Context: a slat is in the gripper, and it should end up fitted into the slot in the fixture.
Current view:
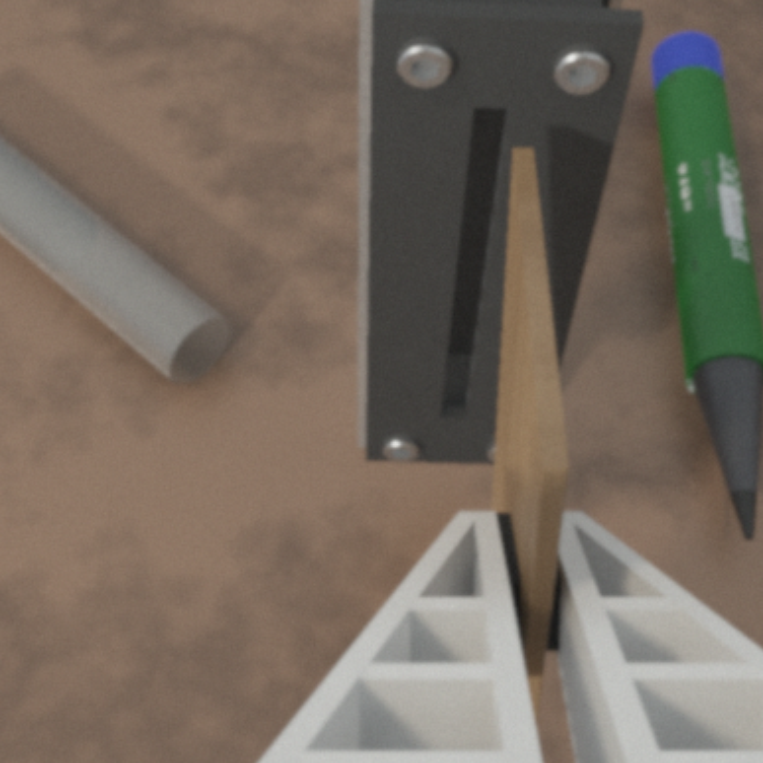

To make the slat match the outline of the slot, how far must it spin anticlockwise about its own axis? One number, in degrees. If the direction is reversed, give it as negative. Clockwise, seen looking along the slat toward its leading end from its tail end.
-2.8

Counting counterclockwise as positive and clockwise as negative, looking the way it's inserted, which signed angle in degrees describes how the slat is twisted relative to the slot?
2.8°

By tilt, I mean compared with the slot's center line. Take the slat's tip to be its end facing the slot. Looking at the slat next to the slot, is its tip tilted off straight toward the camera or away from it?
Its tip is tilted off away from the camera.

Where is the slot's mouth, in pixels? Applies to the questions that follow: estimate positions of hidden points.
x=469, y=289

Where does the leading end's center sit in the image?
x=509, y=358

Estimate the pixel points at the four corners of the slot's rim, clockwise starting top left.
x=473, y=107, x=509, y=108, x=465, y=419, x=440, y=418

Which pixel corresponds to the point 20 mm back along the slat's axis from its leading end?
x=518, y=486

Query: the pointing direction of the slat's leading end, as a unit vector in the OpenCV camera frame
[0.00, -0.68, 0.73]

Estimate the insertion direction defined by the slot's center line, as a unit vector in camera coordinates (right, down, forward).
[0.01, -0.81, 0.58]

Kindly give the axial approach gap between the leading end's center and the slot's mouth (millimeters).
12.6

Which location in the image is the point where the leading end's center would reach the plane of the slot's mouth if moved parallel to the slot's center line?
x=505, y=277

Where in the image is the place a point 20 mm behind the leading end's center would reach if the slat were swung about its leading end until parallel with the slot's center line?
x=515, y=506
